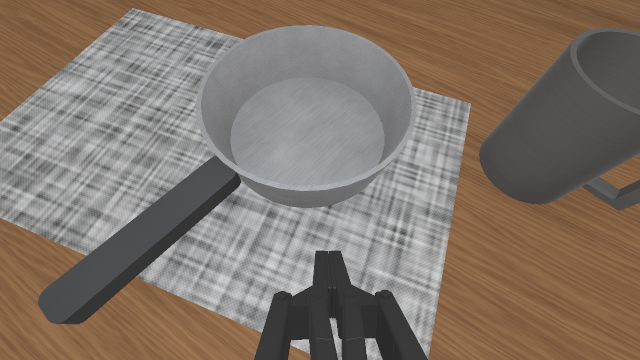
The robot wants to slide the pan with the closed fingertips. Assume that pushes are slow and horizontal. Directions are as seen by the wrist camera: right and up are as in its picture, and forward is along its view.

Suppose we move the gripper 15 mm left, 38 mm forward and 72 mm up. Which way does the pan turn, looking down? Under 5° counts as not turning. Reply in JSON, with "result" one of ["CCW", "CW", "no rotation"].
{"result": "no rotation"}

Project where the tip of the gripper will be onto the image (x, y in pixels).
(305, 146)

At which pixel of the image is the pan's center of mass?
(302, 127)

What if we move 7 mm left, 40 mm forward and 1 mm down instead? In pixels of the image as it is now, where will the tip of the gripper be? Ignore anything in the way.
(317, 249)

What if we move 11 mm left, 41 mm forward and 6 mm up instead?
(311, 239)

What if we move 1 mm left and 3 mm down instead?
(325, 269)

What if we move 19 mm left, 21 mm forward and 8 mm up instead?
(297, 241)

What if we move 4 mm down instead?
(327, 270)

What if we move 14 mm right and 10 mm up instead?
(351, 246)

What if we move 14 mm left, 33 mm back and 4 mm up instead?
(299, 276)
